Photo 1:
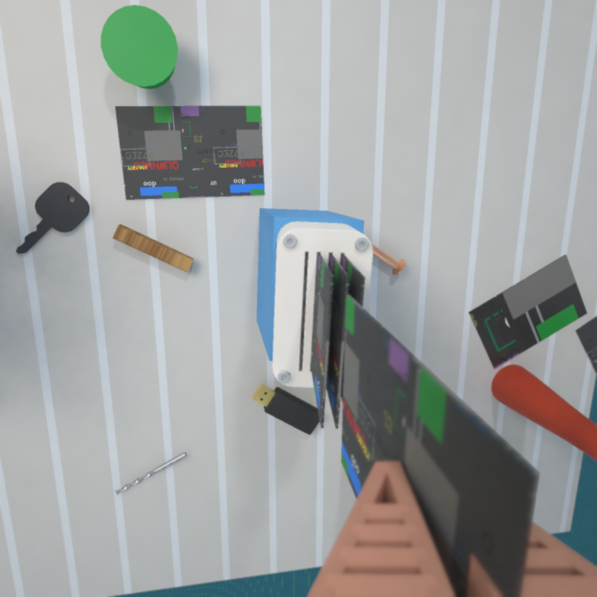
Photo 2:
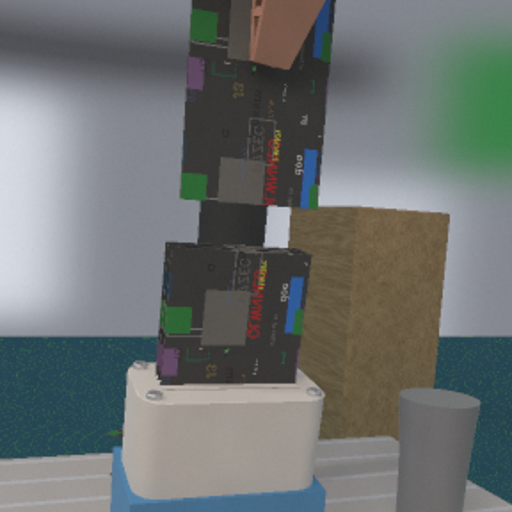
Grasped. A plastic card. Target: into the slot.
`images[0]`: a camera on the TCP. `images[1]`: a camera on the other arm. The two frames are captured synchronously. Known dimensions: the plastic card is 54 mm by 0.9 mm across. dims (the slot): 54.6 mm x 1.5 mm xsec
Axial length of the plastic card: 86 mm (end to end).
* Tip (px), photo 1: (344, 381)
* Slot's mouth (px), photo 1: (303, 313)
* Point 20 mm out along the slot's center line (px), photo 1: (306, 326)
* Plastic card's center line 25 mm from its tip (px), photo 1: (368, 422)
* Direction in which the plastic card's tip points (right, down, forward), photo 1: [-0.15, -0.24, 0.96]
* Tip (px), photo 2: (250, 204)
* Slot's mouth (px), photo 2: (233, 388)
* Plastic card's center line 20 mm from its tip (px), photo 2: (255, 148)
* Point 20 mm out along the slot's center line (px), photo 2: (239, 337)
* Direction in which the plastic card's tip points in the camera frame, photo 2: [-0.08, 0.99, 0.14]
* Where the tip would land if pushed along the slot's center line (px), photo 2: (232, 379)
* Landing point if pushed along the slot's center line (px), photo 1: (323, 318)
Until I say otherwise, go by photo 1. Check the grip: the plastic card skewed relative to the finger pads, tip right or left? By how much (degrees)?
Left, 8.7 degrees
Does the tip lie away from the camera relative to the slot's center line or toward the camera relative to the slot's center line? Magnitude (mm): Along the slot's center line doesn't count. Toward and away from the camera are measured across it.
Away, 5 mm
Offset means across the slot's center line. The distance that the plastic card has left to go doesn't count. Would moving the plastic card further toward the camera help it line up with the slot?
Yes
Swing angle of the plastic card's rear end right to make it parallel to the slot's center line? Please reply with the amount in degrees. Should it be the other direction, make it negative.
-5.8
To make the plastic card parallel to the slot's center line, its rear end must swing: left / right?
Left
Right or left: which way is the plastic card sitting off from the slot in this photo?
right
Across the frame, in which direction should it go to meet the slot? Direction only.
left
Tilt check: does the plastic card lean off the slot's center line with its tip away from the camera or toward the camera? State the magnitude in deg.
Toward, 2.0 degrees
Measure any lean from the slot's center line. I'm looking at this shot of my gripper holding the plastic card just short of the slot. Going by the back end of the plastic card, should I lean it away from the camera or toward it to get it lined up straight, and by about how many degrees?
Toward the camera, 2.0°
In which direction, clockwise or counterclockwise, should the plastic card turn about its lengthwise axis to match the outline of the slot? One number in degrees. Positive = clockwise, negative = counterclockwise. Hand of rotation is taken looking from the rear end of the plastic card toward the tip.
+2.4
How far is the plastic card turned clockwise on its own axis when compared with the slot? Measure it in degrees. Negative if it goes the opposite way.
-2.4
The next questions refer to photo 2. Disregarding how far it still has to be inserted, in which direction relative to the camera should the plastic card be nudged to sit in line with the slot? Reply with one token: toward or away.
toward
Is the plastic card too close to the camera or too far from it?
Too far
